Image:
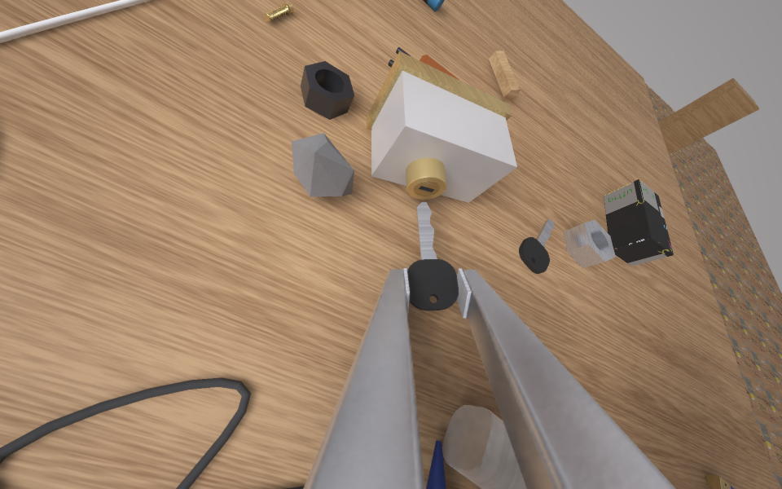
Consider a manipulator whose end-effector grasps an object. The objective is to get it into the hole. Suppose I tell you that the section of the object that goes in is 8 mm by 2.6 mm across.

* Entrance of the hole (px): x=426, y=189
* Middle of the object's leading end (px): x=423, y=203
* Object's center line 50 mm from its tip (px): x=433, y=296
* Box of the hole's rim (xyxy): [418, 185, 434, 192]
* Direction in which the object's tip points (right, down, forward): [-0.04, -0.92, 0.39]
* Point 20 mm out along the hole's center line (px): x=429, y=222
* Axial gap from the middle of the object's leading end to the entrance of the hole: 7 mm
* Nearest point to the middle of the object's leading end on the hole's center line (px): x=427, y=200
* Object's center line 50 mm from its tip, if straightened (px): x=430, y=296
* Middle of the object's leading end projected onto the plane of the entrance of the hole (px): x=422, y=191
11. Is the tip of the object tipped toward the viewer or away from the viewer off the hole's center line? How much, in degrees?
0°
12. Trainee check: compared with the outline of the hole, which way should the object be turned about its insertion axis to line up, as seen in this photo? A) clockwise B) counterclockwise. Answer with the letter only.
A
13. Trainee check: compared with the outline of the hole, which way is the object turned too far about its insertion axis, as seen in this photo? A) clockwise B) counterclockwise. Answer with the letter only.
B
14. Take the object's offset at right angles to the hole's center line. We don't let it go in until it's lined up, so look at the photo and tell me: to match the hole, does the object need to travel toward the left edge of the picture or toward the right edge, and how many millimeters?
Toward the right edge, 2 mm
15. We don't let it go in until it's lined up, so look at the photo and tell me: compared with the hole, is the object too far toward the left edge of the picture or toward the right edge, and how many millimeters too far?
Toward the left edge, 2 mm
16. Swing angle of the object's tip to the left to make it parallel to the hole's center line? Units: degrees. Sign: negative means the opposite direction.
-1
